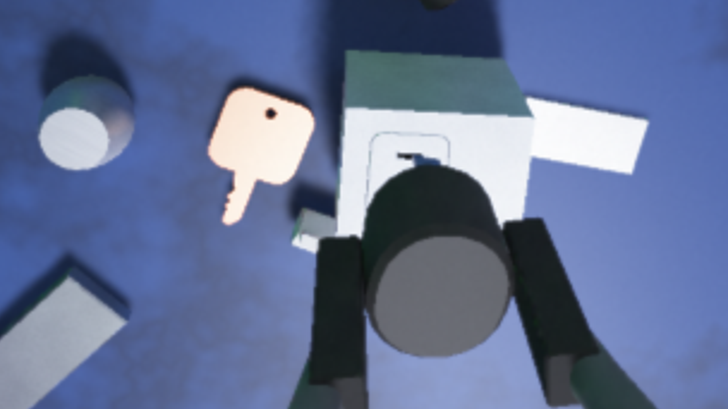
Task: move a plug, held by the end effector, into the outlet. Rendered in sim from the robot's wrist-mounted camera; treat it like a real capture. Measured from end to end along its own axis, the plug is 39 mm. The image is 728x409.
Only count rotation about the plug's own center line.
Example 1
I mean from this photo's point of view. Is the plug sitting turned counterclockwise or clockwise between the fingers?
clockwise

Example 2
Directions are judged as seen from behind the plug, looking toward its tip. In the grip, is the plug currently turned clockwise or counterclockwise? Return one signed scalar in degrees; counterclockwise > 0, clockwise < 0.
-17

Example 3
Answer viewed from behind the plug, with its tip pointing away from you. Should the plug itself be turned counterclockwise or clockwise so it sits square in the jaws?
counterclockwise

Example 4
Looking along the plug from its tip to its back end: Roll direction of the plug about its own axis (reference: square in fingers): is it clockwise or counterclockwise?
counterclockwise
